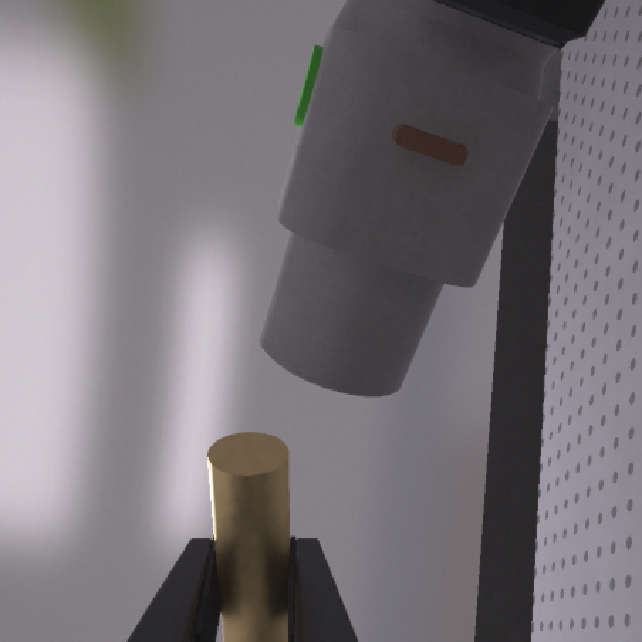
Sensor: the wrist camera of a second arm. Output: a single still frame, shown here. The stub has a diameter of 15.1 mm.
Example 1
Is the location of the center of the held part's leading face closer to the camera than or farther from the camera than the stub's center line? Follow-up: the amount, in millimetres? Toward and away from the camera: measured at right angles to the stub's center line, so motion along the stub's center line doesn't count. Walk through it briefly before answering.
Leading end at [330, 360], stub at [248, 452]
Gap along the axis ≈ 26.7 mm
Pushed straight on, it lands at [326, 508]
Its miss has a component of 56.7 px closer to the camera
Scale that way ≈ 3.22 px/mm
Offset = 56.7 / 3.22 = 17.6 mm
Answer: Closer, 17.6 mm

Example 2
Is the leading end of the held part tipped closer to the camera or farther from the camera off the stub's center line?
Closer

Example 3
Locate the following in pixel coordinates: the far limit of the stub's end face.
[249, 432]

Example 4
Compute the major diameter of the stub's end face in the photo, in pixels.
81 px

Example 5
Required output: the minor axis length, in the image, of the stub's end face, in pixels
43 px

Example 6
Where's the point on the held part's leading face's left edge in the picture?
[258, 340]

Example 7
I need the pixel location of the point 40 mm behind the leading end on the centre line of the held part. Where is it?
[439, 53]

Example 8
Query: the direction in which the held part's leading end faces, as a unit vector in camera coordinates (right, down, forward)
[-0.29, 0.82, 0.50]

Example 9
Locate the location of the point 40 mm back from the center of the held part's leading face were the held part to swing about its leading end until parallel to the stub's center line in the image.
[339, 35]

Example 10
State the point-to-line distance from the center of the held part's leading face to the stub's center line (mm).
22.3 mm

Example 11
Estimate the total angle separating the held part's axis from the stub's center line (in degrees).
17°
